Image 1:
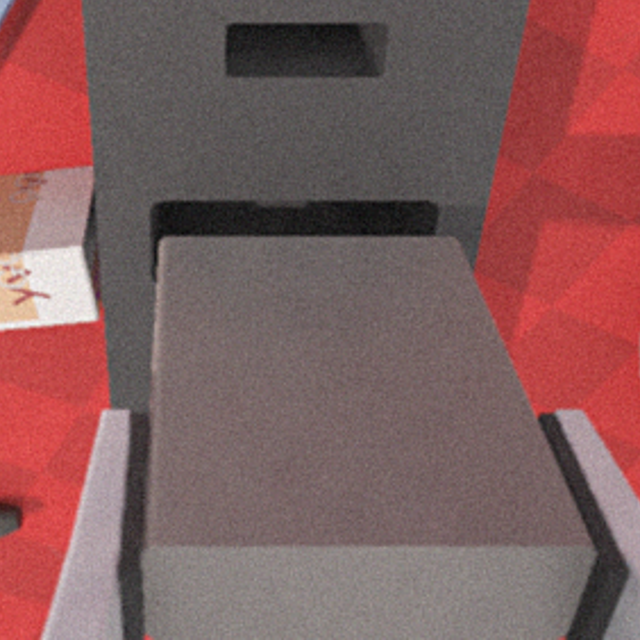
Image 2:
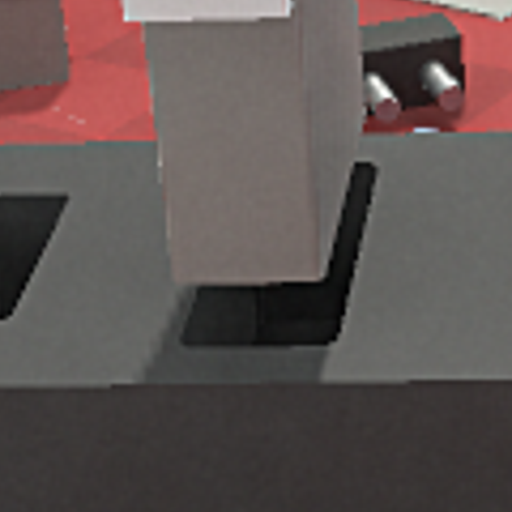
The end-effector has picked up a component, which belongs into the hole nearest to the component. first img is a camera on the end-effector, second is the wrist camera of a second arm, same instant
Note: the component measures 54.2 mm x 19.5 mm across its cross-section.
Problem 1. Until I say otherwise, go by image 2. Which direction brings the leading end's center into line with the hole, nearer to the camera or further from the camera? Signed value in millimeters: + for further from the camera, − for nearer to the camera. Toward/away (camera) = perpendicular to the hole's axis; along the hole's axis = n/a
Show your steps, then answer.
Image 2: leading end at [276, 190], hole at [285, 248]
Image 1: leading end at [306, 278], hole at [292, 244]
Let g be the gap along the axis, d the offset away from image 2's camera, and s the offset to the right in image 2
s ≈ -0.5 mm
In image 2 it looks 8.0 mm out along the axis: 0.9 g + 0.44 d = 8.0
In image 1 it looks 1.6 mm across the axis (right is positive): -1.0 d = 1.6
Solving: g = 9.7 mm, d = -1.6 mm
Answer: 1.6
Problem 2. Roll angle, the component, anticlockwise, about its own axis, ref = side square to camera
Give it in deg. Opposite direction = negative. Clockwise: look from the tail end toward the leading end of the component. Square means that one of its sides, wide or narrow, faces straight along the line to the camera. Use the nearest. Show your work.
Across its leading end, its midline runs from [205, 192] to [347, 188]
Square to the camera, that would run from [204, 197] to [347, 183]
So it's rolled about 10° clockwise
Answer: -10
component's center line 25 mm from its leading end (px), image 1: [325, 384]
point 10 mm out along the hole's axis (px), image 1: [297, 278]
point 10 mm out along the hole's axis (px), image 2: [279, 182]
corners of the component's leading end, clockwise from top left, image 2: [235, 112], [367, 108], [323, 282], [170, 285]
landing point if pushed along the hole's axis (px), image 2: [282, 254]
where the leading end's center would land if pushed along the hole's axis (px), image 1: [300, 245]
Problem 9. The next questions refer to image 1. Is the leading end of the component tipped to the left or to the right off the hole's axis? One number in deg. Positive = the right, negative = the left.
0
